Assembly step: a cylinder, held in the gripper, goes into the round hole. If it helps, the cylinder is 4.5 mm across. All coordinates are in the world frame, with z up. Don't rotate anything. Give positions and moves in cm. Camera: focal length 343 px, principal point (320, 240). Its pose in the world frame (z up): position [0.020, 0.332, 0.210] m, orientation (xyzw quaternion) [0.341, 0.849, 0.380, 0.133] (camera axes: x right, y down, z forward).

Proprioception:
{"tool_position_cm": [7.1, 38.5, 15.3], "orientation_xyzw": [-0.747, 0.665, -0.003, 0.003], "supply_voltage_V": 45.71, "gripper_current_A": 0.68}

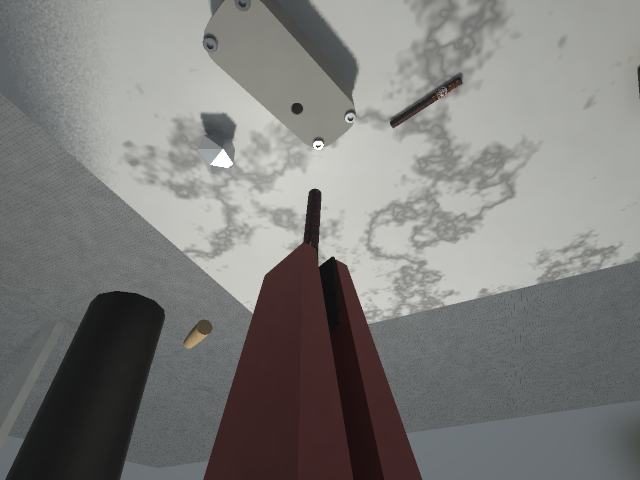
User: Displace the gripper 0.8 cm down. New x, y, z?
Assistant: [7.1, 38.5, 14.5]

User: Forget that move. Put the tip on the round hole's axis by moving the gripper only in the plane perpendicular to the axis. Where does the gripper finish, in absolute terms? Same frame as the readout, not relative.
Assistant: [8.2, 38.6, 15.3]
